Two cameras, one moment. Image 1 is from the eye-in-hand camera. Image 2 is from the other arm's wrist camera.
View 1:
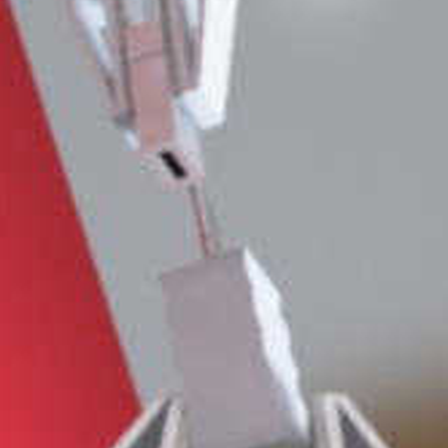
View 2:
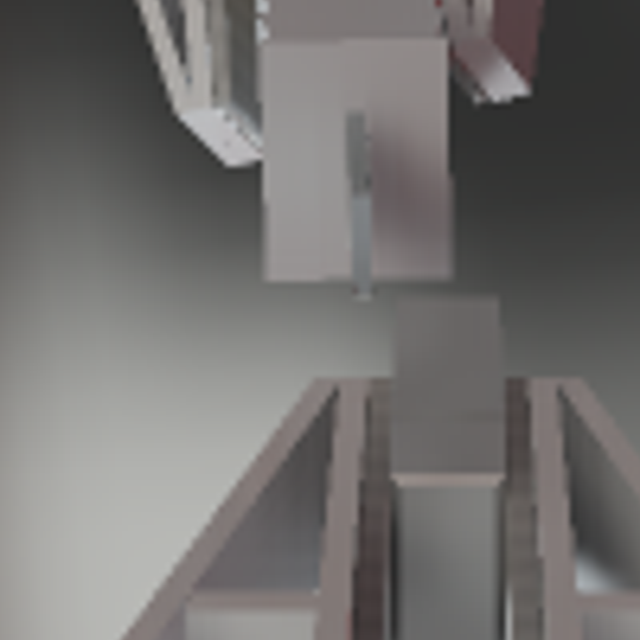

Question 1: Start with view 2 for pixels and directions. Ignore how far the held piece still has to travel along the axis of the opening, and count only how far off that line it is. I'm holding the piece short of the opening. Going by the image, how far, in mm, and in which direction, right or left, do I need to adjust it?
5.8 mm, right

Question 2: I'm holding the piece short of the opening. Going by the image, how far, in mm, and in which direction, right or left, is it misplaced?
5.8 mm, left

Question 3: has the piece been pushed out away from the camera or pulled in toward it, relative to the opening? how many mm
pulled in toward the camera, 5.1 mm

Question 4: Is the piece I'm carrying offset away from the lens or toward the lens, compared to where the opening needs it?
It's offset toward the lens.

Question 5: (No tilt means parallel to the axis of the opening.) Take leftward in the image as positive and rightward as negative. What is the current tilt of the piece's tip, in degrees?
-3°

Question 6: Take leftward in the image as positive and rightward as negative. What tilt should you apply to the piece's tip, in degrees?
3°
